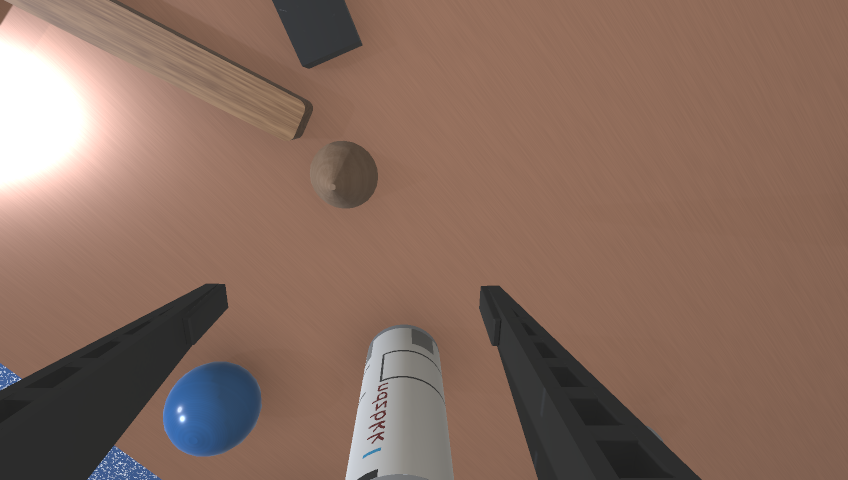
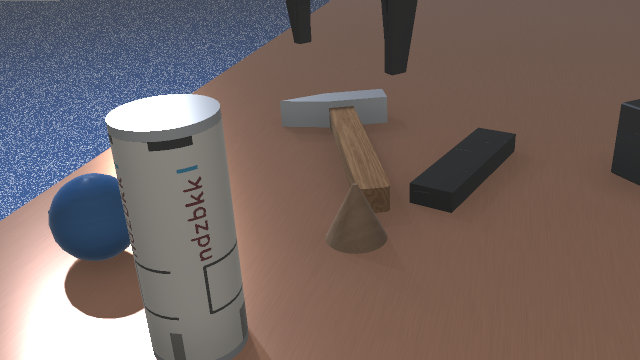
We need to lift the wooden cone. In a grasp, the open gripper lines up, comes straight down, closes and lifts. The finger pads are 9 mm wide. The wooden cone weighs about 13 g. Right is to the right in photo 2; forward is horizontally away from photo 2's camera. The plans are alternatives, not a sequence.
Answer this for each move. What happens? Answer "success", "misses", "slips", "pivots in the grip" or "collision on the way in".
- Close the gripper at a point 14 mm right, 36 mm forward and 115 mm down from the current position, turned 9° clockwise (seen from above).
slips
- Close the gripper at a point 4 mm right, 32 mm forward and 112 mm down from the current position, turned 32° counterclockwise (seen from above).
success
